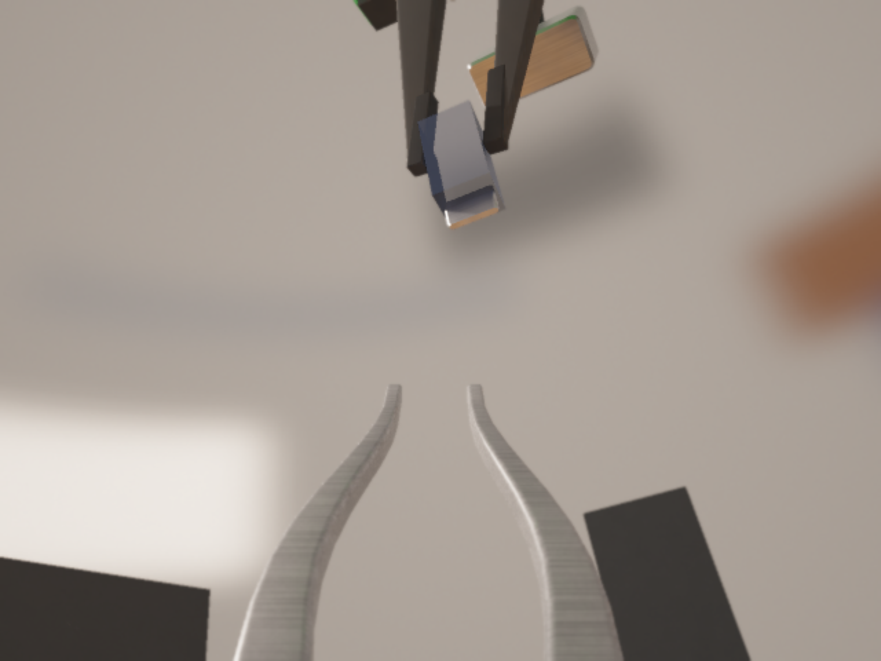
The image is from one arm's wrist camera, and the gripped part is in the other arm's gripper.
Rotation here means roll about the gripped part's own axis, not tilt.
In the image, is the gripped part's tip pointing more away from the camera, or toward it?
Toward

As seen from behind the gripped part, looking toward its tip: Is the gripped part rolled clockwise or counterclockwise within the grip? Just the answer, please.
Counterclockwise

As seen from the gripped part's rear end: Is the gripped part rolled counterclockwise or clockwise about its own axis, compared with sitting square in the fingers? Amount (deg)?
Counterclockwise, 8°

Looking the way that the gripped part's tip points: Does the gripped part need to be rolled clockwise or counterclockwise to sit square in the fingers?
Clockwise
